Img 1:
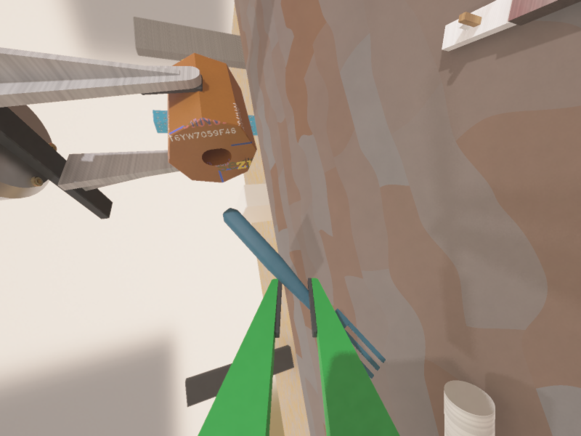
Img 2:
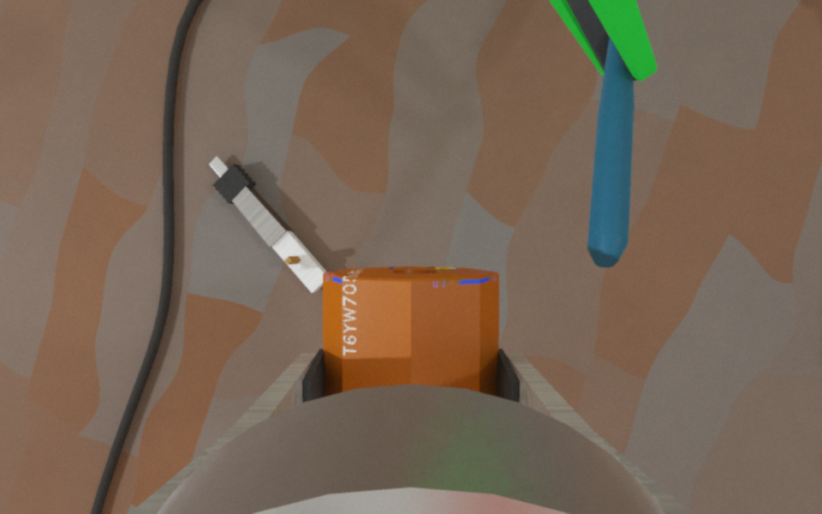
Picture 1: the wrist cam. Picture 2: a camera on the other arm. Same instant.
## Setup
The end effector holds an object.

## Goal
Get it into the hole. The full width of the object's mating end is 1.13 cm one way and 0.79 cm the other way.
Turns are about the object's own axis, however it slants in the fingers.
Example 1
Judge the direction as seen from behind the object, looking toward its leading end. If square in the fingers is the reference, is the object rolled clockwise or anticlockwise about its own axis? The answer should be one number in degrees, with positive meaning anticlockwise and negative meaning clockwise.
-9.8

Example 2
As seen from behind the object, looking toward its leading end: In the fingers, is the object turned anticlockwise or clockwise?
Clockwise

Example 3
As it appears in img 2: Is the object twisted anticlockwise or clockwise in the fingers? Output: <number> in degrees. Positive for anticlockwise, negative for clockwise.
9.8

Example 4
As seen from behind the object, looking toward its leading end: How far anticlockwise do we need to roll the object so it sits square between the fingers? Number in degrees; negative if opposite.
9.8
